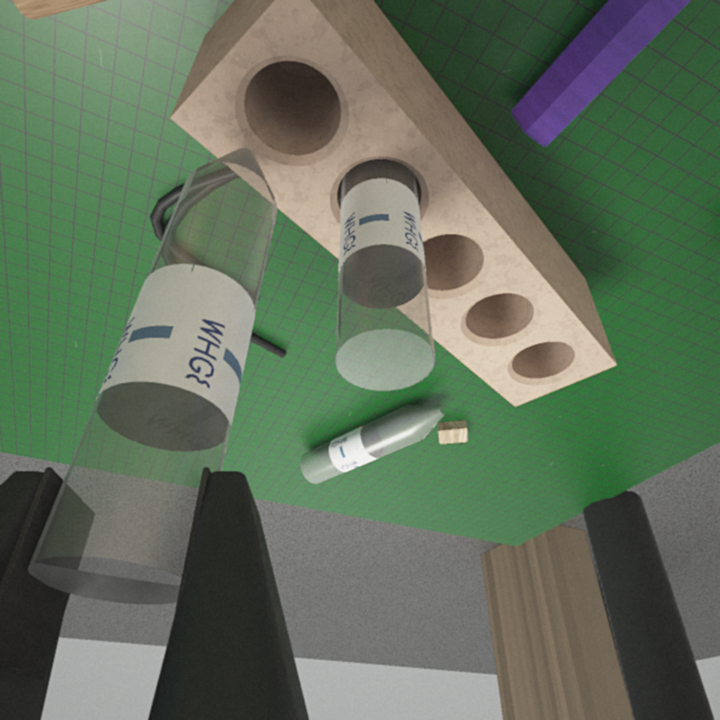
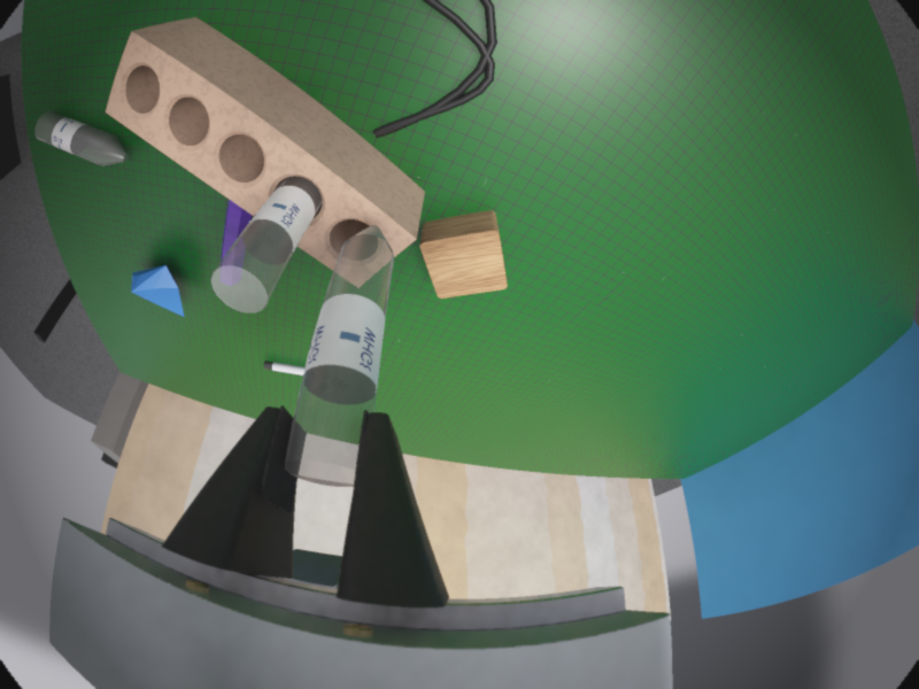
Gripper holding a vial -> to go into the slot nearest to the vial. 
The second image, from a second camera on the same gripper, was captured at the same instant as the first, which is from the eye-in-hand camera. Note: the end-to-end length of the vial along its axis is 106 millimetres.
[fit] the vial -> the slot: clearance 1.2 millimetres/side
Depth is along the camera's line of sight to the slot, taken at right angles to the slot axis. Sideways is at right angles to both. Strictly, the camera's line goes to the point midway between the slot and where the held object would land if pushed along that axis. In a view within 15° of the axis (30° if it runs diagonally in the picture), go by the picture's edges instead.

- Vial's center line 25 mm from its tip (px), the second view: [365, 265]
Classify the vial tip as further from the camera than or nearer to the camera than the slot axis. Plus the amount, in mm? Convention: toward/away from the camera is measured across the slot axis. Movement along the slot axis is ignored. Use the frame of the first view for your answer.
Further, 13 mm
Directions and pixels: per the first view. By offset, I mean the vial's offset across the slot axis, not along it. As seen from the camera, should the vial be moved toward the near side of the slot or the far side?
near
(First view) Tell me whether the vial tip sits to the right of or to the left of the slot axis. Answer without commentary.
Left
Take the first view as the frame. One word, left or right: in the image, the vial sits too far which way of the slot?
left
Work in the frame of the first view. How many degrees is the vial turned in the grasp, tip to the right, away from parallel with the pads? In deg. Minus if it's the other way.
2
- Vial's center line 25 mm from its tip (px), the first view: [226, 218]
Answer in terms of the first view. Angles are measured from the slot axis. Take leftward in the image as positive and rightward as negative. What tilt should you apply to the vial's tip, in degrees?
2°
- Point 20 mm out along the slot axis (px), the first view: [285, 160]
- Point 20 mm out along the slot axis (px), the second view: [342, 269]
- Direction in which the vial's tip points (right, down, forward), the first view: [0.04, -0.78, 0.62]
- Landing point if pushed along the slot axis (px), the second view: [375, 225]
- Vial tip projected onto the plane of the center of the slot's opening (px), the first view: [246, 149]
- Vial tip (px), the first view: [244, 157]
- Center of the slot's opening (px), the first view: [292, 115]
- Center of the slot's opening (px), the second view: [352, 243]
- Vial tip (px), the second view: [374, 230]
